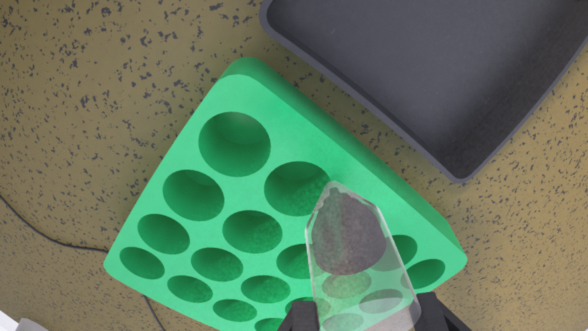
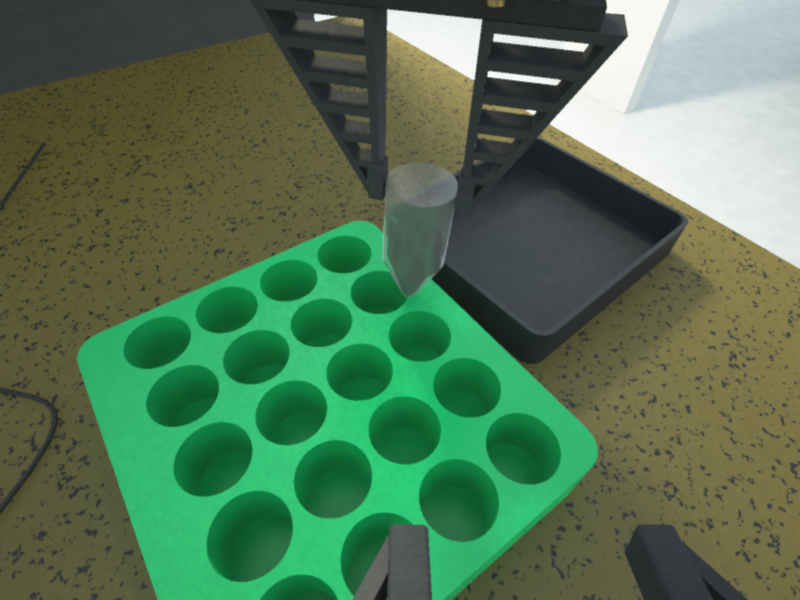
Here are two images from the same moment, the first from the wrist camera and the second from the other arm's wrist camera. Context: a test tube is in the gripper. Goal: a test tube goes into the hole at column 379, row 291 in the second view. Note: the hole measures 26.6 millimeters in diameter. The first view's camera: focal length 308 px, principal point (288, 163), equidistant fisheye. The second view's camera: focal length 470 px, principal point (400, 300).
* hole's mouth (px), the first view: (298, 190)
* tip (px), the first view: (332, 187)
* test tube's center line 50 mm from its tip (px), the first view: (363, 296)
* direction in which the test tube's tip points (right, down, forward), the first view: [-0.05, -0.52, 0.86]
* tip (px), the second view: (408, 292)
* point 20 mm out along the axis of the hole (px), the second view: (378, 260)
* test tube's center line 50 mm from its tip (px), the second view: (419, 204)
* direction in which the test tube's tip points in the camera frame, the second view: [-0.07, 0.64, 0.77]
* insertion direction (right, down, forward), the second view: [-0.02, 0.65, 0.76]
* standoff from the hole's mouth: 1 mm
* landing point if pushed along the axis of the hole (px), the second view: (408, 293)
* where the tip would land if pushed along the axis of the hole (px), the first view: (332, 186)
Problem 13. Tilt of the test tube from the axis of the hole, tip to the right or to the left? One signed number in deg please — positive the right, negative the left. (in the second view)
-2.9
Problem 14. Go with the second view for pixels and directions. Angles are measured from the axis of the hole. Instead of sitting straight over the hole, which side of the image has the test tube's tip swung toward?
Left
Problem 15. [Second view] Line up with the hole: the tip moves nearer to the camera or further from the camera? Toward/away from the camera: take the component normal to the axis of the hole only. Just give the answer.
further
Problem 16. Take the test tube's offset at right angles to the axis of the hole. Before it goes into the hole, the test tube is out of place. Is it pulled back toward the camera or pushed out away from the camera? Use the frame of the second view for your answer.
Pulled back
